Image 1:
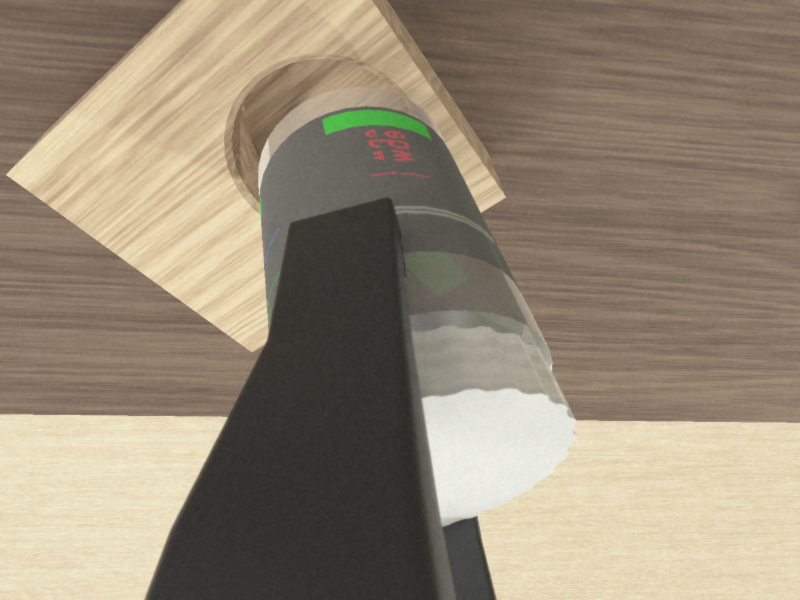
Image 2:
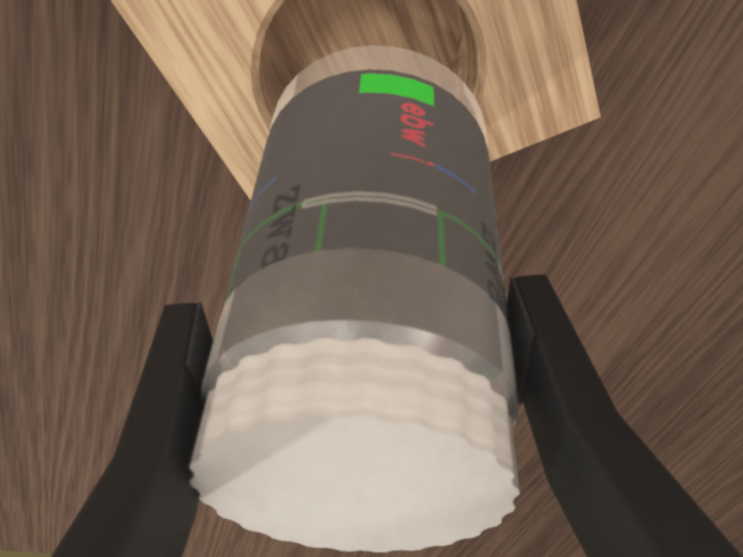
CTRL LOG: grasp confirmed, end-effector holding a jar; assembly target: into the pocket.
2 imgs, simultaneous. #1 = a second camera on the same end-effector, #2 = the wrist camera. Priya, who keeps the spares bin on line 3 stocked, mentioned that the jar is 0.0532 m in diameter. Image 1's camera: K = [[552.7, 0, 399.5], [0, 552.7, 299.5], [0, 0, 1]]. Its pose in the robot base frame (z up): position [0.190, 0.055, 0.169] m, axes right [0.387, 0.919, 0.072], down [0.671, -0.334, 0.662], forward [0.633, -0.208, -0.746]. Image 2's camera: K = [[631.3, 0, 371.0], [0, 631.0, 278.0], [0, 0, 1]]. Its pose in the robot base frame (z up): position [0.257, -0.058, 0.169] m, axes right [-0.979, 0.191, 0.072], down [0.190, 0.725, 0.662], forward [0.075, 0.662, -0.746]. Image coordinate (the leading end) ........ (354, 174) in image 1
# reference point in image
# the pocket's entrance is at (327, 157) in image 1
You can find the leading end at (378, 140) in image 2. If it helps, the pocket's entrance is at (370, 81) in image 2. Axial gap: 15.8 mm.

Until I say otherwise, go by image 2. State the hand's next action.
Tilt the jar's back end 8° to the right and 6° toward the viewer, pivoting on its leading end. Shift the jar 9 mm toward the viewer. Then slide it straight in.
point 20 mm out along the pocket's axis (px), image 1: (325, 191)
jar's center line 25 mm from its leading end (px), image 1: (369, 229)
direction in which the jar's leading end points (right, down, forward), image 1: [-0.21, -0.72, 0.67]
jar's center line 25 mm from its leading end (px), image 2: (373, 207)
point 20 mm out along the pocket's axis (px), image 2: (375, 117)
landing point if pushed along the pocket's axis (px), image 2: (373, 111)
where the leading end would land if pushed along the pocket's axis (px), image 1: (353, 148)
